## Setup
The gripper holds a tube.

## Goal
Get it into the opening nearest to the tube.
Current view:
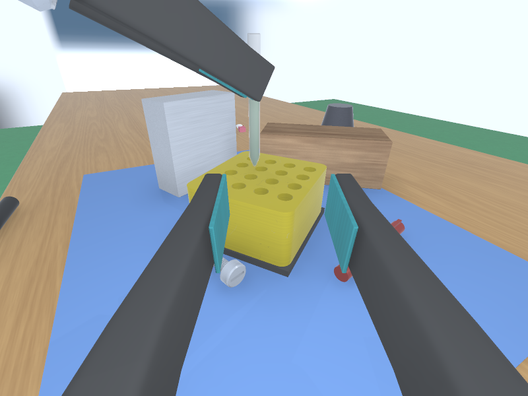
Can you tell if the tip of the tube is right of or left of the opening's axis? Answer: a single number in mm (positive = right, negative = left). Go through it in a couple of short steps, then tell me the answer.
Leading end at (254, 166), opening at (261, 168)
Gap along the axis ≈ 1.9 mm
Pushed straight in, it lands at (254, 168)
Its miss has a component of 6.6 px left
Scale that way ≈ 1.3 px/mm
Offset = 6.6 / 1.3 = 5.1 mm
Answer: -5.1
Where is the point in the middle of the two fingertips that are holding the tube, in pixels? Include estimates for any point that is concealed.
(256, 82)
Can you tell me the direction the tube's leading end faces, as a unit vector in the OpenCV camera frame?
[-0.01, 0.88, 0.48]
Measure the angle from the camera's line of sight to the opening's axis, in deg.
67°
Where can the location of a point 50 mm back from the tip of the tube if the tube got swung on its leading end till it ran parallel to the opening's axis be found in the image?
(254, 97)
